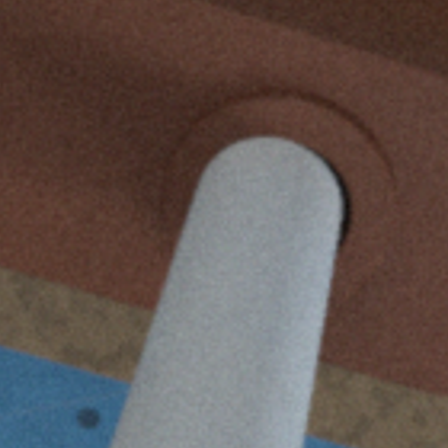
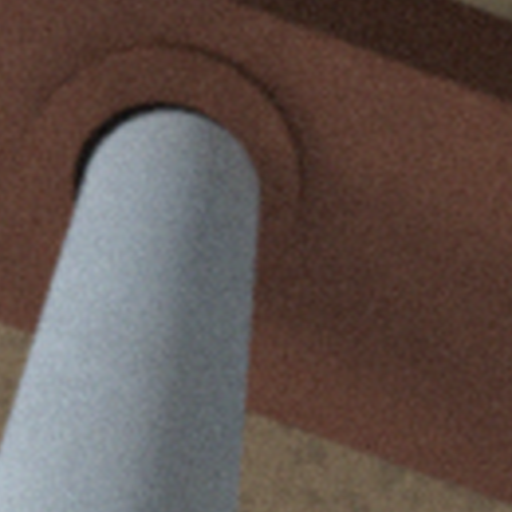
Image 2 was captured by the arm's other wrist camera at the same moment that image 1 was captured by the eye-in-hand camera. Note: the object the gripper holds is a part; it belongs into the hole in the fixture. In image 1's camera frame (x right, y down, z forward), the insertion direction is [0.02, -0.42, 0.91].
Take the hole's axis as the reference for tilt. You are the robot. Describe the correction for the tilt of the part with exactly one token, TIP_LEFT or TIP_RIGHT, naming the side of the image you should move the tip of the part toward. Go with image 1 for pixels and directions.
TIP_LEFT
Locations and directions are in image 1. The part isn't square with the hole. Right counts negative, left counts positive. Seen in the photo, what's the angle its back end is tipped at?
2°
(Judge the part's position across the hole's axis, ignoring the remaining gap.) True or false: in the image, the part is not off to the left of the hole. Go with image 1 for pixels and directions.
False
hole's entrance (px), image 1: (278, 210)
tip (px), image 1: (268, 205)
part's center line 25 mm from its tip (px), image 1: (249, 283)
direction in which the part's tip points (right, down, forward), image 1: [0.06, -0.43, 0.90]
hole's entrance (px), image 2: (161, 187)
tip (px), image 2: (171, 196)
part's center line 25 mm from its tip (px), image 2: (159, 263)
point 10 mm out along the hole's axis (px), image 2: (152, 213)
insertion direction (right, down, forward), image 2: [0.02, -0.27, 0.96]
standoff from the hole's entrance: 0.5 mm
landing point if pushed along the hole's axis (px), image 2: (172, 195)
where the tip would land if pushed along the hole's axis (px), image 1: (268, 204)
